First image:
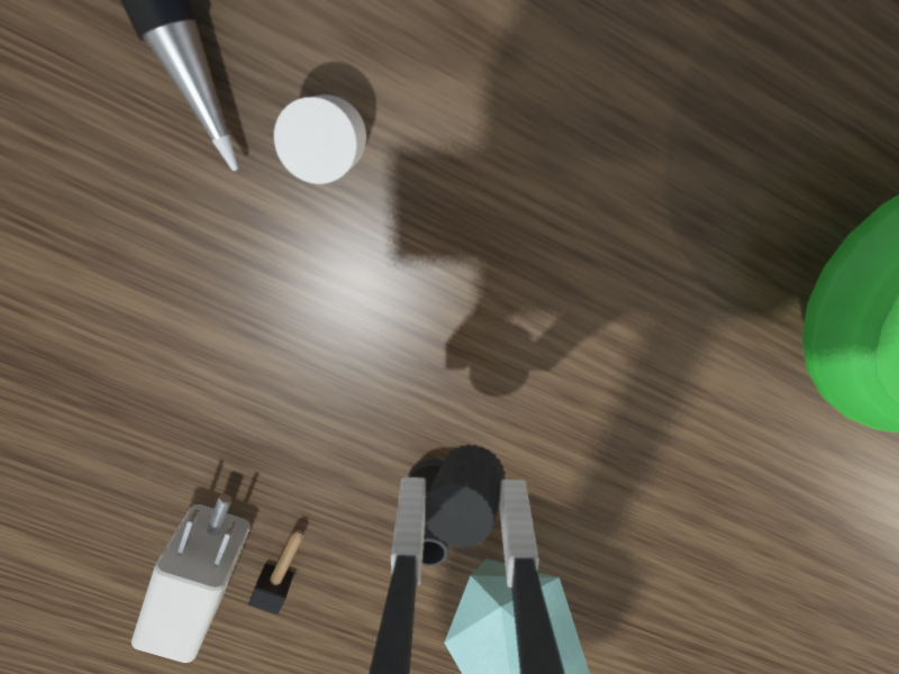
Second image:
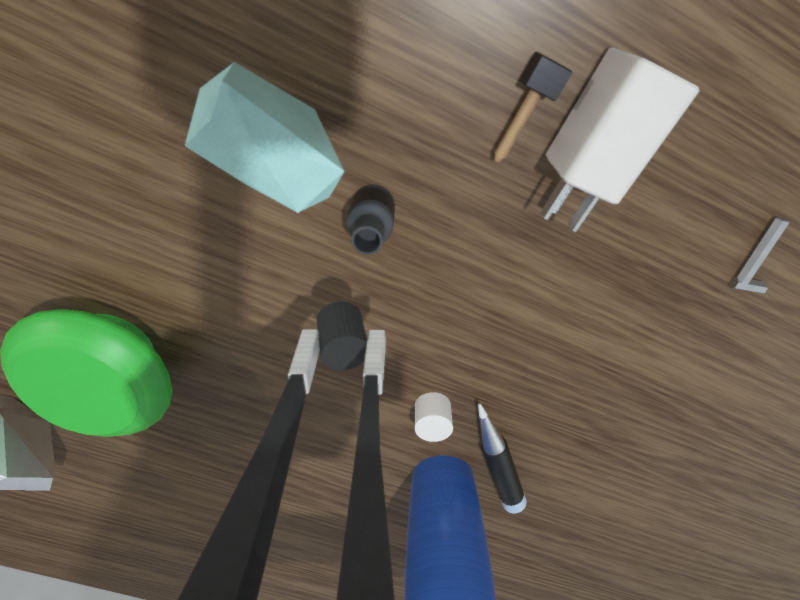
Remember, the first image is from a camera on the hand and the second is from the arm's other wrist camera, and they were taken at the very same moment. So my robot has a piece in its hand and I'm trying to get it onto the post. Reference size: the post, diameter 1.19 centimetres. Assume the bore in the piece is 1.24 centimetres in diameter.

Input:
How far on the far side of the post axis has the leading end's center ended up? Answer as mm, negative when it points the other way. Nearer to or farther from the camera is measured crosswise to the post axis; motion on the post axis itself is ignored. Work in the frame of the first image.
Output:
-33.6

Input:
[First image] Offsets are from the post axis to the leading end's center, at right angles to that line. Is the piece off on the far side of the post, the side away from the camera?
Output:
No

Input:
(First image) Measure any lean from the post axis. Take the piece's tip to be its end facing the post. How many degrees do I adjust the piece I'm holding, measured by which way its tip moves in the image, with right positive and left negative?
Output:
-13°

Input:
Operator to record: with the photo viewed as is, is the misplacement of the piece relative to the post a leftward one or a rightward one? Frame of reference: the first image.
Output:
Rightward

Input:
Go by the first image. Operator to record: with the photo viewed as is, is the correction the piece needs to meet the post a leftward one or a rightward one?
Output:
Leftward

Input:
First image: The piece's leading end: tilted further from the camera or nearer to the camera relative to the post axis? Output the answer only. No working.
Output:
further

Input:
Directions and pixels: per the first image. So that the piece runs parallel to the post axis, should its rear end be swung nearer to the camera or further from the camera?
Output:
further

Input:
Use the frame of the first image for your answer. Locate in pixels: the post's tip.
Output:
(428, 553)

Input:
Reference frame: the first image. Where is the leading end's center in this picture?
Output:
(473, 473)

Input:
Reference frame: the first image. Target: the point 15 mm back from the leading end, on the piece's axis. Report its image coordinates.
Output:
(461, 504)

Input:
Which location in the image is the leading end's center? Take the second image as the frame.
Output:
(339, 318)

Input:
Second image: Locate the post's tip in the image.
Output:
(367, 241)

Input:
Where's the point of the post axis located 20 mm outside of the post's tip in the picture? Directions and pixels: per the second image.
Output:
(362, 267)

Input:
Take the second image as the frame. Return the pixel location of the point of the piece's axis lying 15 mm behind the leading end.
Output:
(343, 344)

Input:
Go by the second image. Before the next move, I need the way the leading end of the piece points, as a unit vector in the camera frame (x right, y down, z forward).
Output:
[-0.20, -0.63, 0.75]

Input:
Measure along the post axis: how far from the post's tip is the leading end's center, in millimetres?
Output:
2.5 mm

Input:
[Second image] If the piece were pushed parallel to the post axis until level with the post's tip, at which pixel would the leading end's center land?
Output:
(340, 315)

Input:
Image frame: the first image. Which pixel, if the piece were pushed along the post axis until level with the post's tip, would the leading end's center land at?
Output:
(473, 467)

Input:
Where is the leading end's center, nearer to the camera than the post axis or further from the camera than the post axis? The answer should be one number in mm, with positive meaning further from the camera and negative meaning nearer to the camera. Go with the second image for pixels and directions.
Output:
+35.7

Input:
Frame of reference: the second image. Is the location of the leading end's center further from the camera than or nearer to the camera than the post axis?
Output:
further

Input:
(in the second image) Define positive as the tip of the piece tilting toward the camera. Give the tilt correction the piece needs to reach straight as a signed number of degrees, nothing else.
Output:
-4
